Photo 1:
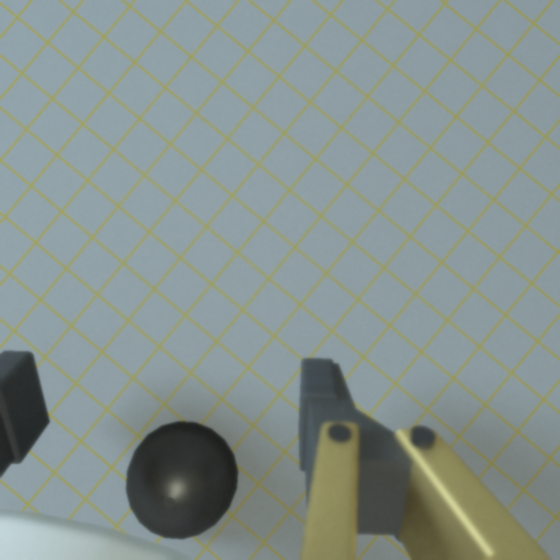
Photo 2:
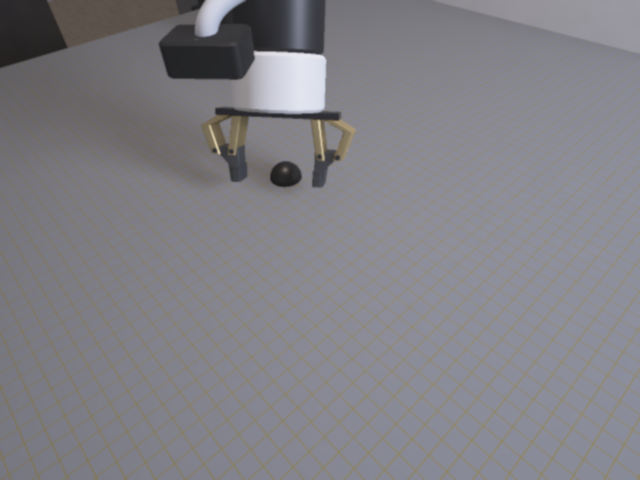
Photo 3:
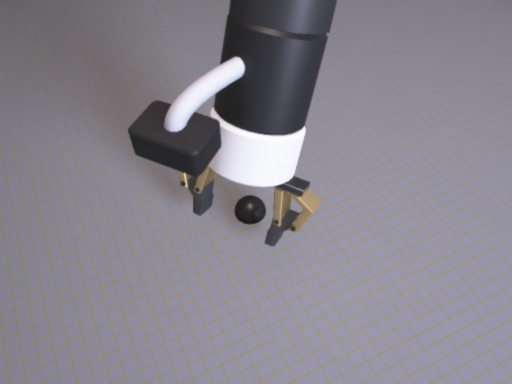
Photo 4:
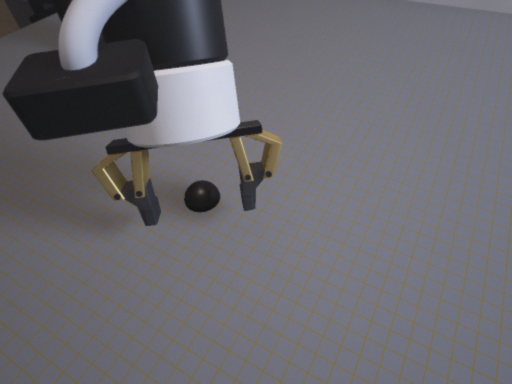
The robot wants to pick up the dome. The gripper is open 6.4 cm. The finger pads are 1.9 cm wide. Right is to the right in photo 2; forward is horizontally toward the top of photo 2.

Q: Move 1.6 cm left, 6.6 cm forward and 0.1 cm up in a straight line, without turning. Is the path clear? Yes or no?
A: Yes
